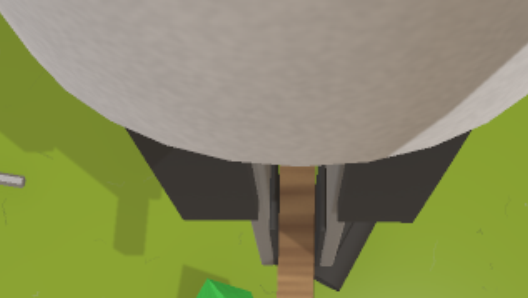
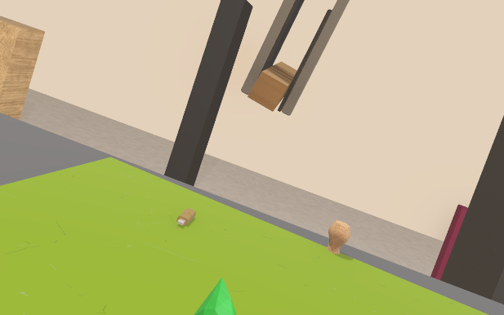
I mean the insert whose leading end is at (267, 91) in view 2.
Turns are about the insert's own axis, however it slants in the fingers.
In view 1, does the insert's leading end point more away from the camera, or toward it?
away
